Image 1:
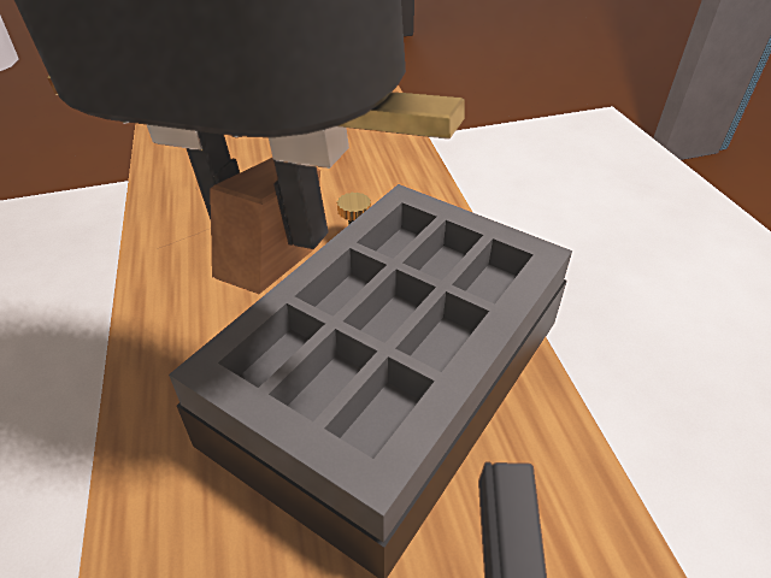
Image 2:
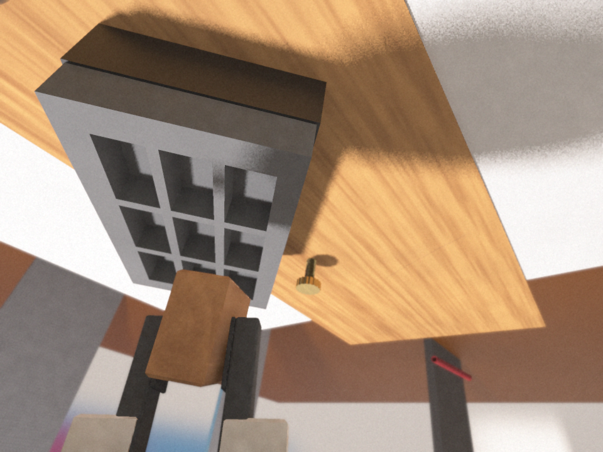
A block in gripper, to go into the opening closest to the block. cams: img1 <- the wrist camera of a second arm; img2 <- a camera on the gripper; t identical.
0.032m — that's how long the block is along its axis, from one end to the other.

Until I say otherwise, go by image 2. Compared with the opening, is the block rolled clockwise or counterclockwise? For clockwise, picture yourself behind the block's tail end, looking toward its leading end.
counterclockwise
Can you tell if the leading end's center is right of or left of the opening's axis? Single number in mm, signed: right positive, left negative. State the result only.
-2
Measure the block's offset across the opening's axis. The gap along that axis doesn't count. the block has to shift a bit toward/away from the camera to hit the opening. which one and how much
toward, 2 mm
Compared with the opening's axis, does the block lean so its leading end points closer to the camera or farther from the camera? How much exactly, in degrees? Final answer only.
14 degrees closer
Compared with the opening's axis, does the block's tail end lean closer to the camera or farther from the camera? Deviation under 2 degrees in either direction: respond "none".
farther
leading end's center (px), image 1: (266, 265)
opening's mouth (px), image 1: (273, 342)
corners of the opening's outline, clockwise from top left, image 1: (217, 363), (286, 303), (325, 323), (258, 388)
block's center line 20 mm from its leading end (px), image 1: (268, 211)
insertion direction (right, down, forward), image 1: [-0.01, 0.72, 0.69]
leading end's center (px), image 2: (219, 284)
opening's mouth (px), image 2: (247, 201)
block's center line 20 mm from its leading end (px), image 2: (204, 341)
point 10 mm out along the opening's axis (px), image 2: (242, 220)
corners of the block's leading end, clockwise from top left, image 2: (182, 269), (228, 276), (248, 296), (212, 290)
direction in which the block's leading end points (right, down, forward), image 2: [0.17, -0.91, 0.37]
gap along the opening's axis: 39 mm
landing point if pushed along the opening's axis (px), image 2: (243, 203)
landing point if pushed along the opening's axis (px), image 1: (279, 341)
